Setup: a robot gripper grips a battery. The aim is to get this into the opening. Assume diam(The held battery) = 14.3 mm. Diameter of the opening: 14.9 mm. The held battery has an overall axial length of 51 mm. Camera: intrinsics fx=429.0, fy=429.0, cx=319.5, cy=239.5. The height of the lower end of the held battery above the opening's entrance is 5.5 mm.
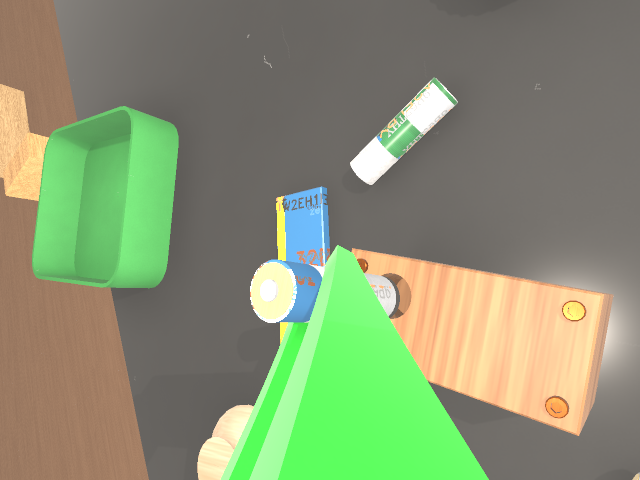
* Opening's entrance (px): (390,295)
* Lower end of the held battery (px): (380,298)
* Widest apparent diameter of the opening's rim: 46 px
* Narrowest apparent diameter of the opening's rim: 40 px
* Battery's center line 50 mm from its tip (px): (271,290)
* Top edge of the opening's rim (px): (389,273)
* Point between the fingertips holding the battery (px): (319,286)
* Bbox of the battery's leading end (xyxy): [360, 275, 400, 321]
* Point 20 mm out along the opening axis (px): (357,295)
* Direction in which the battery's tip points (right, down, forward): [0.60, 0.14, 0.79]
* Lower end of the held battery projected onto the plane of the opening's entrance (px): (388,298)
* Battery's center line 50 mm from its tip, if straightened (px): (271,299)
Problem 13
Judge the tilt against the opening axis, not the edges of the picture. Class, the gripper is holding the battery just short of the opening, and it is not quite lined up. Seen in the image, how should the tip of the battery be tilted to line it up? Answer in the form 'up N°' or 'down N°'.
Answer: up 2°
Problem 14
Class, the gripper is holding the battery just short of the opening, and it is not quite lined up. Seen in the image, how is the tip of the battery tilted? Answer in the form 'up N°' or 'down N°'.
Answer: down 2°
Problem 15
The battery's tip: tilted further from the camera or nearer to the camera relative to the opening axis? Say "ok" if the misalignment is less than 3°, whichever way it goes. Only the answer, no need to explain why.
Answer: ok
